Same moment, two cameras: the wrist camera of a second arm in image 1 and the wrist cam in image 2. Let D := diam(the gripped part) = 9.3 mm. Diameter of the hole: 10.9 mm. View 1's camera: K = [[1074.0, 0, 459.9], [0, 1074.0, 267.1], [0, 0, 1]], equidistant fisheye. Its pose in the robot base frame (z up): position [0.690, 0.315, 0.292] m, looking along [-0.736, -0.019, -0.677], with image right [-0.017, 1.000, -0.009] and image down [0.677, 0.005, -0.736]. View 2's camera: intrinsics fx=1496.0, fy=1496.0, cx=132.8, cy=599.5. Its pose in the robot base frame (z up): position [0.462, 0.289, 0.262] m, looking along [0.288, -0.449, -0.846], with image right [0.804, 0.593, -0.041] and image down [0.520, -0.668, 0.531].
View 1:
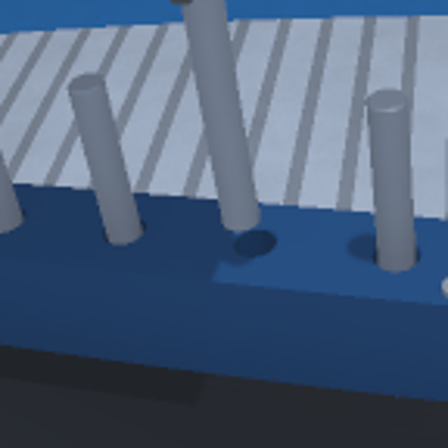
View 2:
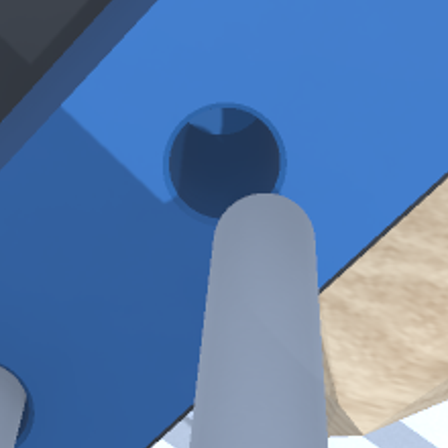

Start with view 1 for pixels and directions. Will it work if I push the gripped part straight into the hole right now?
No. Tilt the gripped part's rear end 2° closer to the camera, pivoting on its leading end. Move the gripped part 2 mm right and 5 mm farther from the camera. Then guide it straight in.
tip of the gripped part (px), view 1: (242, 221)
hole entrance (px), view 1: (254, 241)
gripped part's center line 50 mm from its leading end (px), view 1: (209, 40)
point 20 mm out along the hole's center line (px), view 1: (243, 179)
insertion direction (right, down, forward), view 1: [0.01, 0.74, 0.68]
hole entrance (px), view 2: (224, 165)
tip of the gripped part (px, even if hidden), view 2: (264, 241)
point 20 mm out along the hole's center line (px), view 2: (227, 232)
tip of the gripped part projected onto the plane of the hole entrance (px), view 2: (260, 204)
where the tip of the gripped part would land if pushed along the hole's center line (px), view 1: (248, 255)
